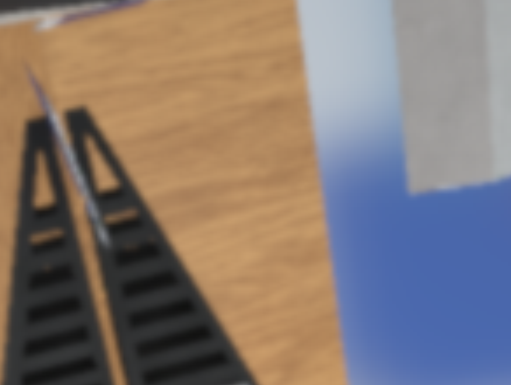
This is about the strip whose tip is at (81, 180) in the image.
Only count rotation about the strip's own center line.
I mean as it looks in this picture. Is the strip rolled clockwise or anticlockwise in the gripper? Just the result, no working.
anticlockwise

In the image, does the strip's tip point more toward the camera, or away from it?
toward
